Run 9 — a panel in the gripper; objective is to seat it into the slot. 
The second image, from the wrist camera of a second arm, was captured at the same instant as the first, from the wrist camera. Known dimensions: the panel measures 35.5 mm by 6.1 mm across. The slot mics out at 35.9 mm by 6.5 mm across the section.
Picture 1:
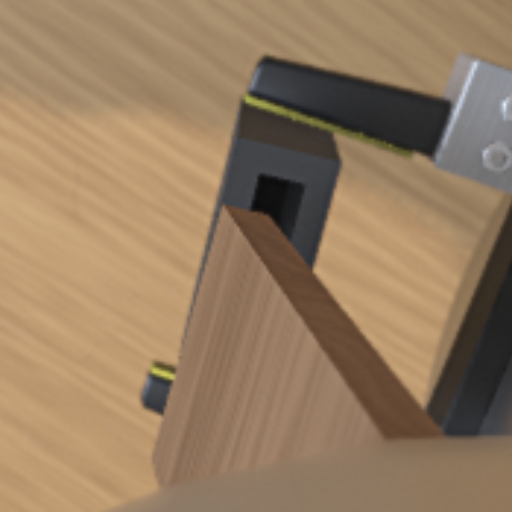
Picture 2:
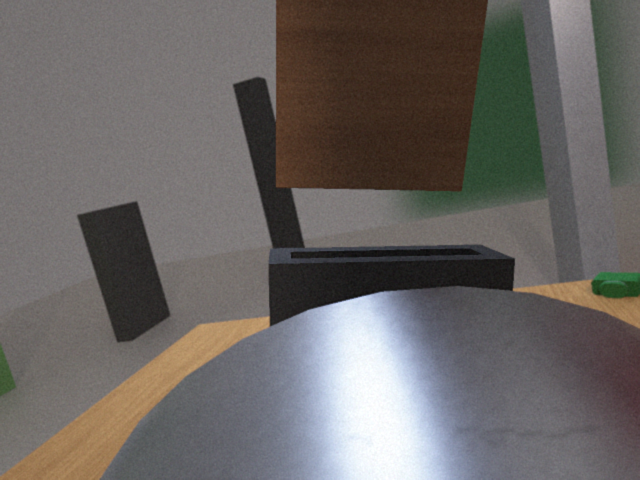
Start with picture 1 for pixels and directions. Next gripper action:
Swing the panel's back end 11 deg left, pivoting on its tip. Twist it 2 deg counterclockwise, as seen from its back end. Shift the panel 5 mm right and 2 mm to the near side. Then push it straight in.
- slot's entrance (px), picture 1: [250, 302]
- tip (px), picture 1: [208, 339]
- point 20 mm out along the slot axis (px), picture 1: [249, 346]
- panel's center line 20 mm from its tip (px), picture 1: [232, 393]
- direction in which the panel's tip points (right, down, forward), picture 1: [-0.13, -0.29, 0.95]
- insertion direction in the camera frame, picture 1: [0.06, -0.27, 0.96]
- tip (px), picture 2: [367, 186]
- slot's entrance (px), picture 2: [385, 253]
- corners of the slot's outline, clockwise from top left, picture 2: [290, 251], [469, 248], [483, 254], [291, 258]
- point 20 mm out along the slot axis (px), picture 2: [387, 145]
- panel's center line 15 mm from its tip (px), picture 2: [372, 106]
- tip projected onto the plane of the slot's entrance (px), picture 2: [366, 248]
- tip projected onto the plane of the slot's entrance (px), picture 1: [211, 312]
